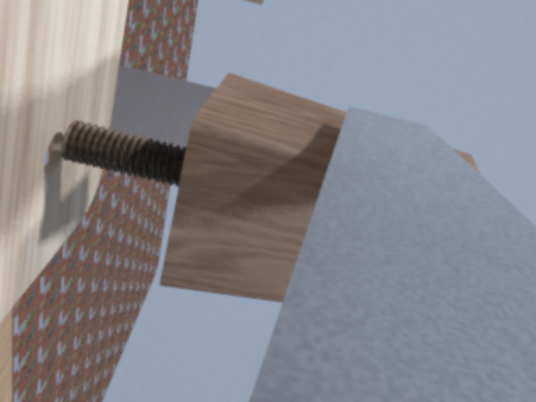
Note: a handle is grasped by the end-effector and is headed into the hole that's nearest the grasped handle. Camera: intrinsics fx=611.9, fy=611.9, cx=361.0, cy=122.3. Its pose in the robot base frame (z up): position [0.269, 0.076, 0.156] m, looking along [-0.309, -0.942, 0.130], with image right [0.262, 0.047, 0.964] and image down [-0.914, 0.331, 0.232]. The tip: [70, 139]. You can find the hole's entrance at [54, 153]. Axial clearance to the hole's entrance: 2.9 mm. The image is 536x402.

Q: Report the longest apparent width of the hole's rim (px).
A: 46 px
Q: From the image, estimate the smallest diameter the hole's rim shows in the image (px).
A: 15 px
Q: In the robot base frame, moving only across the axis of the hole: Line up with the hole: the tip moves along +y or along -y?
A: -y
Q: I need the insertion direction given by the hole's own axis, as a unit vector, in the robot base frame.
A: [0.00, 0.00, -1.00]
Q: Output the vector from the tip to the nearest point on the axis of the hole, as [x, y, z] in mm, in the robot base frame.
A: [-4.1, -1.1, 0.0]
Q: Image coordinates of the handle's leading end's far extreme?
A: [77, 141]
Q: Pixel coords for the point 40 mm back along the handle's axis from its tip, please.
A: [281, 191]
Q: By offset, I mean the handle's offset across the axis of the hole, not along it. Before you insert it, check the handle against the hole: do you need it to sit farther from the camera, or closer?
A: Farther
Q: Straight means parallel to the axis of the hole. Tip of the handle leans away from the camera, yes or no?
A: Yes
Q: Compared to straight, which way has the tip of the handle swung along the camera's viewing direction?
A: Away from the camera
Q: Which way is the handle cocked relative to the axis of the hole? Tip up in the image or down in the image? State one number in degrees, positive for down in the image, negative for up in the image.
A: -1.2
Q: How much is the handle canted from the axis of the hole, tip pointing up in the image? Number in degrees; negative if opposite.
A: 1.2
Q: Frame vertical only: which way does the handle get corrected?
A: Toward the bottom
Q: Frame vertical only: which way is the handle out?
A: Toward the top
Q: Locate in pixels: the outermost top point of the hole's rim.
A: [60, 131]
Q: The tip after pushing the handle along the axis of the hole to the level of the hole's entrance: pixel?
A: [54, 136]
